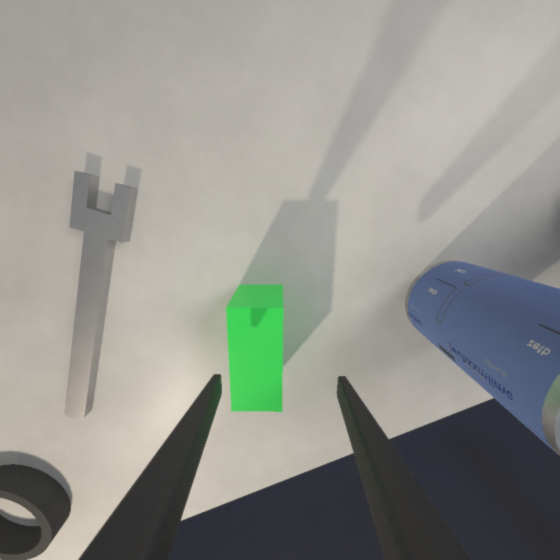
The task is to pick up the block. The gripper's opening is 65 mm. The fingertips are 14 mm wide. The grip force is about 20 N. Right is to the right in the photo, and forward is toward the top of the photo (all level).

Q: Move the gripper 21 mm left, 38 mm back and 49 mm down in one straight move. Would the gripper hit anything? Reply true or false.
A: false

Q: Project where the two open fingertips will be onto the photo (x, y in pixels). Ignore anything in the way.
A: (211, 384) and (295, 385)

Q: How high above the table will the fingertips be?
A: 26 mm

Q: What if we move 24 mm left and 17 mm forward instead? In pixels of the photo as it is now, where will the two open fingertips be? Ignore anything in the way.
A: (176, 356) and (294, 358)

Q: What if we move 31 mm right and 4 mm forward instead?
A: (277, 376) and (394, 378)
